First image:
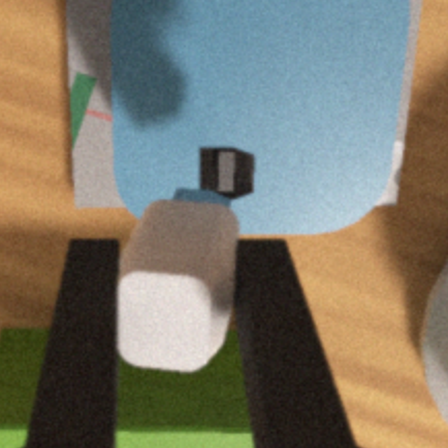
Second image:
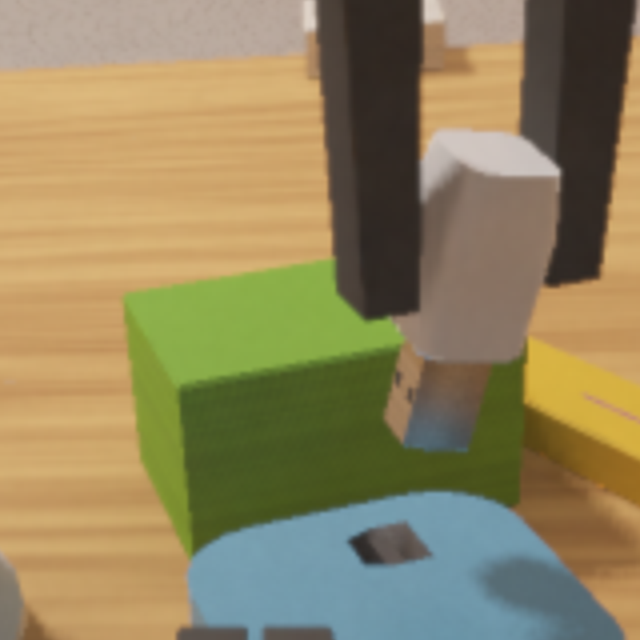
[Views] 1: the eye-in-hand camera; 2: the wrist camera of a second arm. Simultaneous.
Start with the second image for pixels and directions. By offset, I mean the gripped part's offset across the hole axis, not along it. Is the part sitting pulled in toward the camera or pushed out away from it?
Pushed out away from the camera, 1.2 mm.
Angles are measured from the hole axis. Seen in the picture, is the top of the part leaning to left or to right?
right
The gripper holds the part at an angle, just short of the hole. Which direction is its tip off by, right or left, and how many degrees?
Left, 13 degrees
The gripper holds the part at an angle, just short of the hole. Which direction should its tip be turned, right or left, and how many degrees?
Right, 13 degrees
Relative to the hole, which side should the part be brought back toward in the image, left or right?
Left
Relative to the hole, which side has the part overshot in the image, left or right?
Right
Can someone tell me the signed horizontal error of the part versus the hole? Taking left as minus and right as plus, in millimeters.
+3.9 mm
